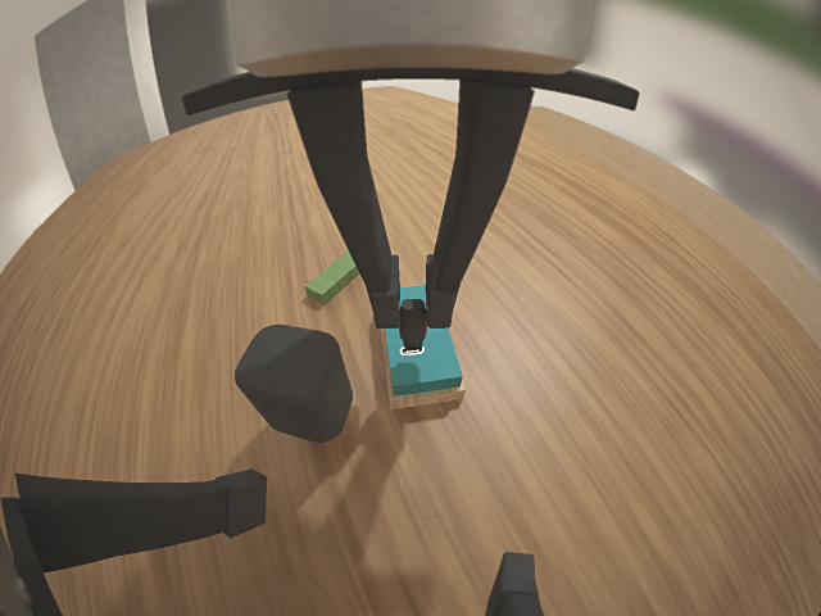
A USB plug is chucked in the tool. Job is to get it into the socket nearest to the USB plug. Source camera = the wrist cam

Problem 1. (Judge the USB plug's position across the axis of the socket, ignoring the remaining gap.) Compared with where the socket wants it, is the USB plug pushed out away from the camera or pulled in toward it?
Pulled in

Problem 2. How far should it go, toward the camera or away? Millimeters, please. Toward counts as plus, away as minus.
-3 mm

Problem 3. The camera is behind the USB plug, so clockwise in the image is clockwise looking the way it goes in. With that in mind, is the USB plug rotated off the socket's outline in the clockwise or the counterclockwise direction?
It's rotated off in the clockwise direction.
